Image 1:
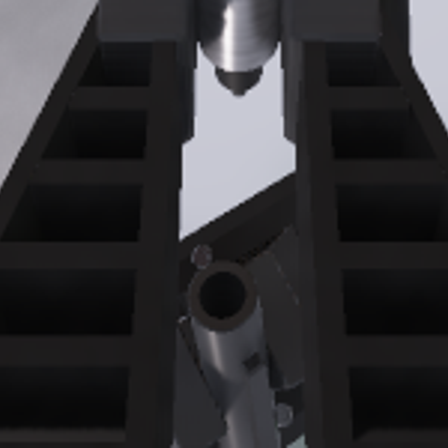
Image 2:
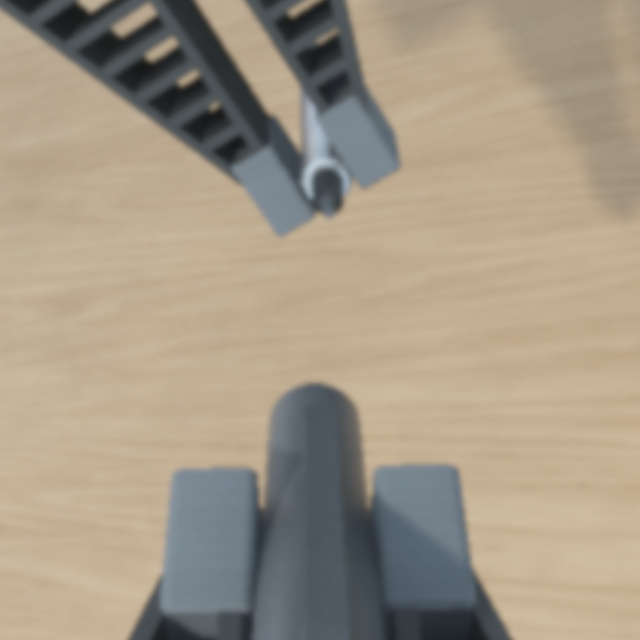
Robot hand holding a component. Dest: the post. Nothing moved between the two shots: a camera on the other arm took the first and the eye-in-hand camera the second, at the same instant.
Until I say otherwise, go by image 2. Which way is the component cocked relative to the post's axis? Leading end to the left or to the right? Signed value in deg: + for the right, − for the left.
0

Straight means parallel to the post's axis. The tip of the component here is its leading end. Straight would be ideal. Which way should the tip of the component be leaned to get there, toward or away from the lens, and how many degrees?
Toward the lens, 10°

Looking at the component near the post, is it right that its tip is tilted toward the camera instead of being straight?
No

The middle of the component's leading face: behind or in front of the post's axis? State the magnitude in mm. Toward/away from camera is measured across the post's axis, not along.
In front, 1.8 mm

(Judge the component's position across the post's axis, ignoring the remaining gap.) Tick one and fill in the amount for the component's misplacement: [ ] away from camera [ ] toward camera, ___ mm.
Toward camera, 1.8 mm
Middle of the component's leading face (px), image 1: (222, 294)
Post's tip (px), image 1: (238, 90)
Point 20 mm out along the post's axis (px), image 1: (238, 160)
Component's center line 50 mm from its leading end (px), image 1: (247, 429)
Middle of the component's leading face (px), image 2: (314, 424)
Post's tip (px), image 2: (329, 214)
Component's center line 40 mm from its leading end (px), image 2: (318, 623)
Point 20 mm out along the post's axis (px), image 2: (334, 270)
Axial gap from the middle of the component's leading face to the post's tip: 62.3 mm
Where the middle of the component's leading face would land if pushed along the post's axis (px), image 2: (306, 206)
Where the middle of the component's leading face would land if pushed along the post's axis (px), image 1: (216, 119)
